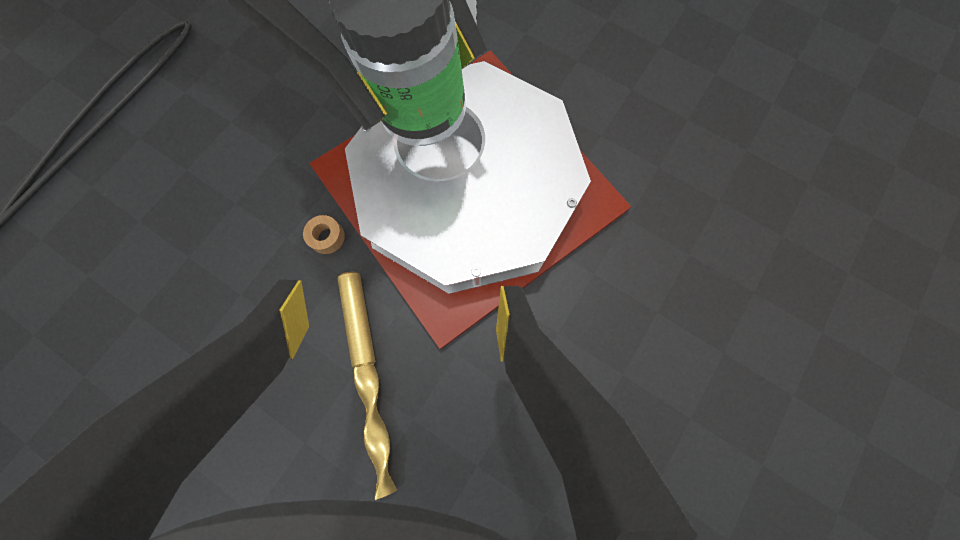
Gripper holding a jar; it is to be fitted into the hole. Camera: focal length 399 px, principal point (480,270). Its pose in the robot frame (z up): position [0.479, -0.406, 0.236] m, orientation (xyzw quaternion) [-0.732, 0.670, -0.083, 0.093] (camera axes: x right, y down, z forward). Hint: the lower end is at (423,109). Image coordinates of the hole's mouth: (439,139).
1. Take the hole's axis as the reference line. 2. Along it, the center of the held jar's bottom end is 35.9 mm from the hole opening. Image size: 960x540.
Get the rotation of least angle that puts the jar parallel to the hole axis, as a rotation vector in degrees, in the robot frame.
[3, 1, 0]

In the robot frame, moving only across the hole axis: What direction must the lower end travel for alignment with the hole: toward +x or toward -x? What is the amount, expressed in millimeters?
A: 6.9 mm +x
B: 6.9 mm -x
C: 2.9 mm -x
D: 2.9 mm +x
A

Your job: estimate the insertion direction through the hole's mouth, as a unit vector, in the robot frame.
[0.00, 0.00, -1.00]

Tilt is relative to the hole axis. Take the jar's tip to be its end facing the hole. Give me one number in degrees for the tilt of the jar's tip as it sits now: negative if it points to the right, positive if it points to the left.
-3°

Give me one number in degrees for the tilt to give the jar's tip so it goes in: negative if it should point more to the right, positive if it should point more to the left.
+3°

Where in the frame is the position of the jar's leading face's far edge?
(417,77)

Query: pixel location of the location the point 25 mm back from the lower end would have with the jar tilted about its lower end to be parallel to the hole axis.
(415,72)

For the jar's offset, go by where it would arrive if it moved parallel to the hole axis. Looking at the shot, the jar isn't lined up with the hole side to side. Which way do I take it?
Right

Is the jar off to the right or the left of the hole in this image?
The left

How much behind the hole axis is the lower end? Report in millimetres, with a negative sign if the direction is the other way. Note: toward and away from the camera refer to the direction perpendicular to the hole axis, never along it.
-5.7

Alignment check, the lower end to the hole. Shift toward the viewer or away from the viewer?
away

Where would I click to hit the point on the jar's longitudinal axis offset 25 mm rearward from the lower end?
(412,73)
